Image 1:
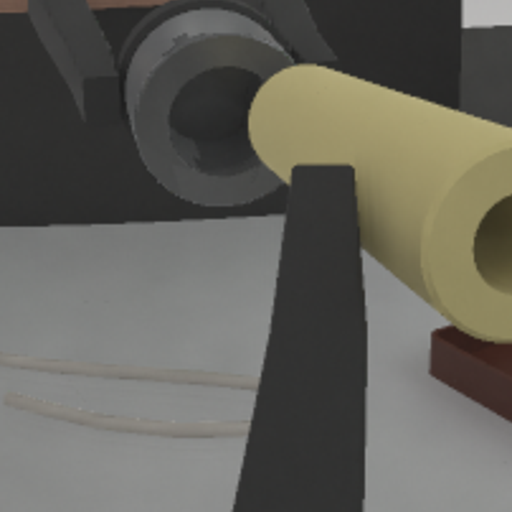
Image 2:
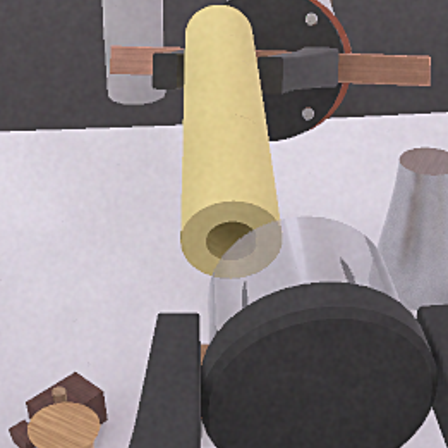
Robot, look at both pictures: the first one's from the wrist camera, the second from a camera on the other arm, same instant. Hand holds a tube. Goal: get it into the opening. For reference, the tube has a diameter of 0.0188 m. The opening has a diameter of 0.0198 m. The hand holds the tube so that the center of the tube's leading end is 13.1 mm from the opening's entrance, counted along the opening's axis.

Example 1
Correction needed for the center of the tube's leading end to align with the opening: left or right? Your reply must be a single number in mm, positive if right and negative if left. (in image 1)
-11.0

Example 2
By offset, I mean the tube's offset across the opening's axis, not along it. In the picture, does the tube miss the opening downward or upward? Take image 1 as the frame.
It misses upward in the picture.

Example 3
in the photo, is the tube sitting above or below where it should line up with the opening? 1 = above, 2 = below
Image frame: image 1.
1

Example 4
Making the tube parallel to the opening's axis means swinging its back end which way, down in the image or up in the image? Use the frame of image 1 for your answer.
Down

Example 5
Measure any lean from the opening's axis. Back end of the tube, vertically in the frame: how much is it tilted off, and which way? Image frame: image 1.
10°, up

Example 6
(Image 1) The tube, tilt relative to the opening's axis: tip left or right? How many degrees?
0 degrees

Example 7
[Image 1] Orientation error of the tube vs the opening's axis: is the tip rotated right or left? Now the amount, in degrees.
0 degrees
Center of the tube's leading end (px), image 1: [306, 122]
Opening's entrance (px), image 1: [225, 122]
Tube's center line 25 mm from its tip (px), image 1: [344, 144]
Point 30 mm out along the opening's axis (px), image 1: [258, 181]
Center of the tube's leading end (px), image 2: [231, 241]
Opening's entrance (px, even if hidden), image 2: [299, 294]
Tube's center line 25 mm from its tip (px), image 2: [227, 164]
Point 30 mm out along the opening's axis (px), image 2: [281, 211]
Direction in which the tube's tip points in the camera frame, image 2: [0.00, 0.48, -0.88]
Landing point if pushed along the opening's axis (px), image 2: [235, 281]
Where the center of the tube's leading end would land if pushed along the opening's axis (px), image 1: [289, 100]
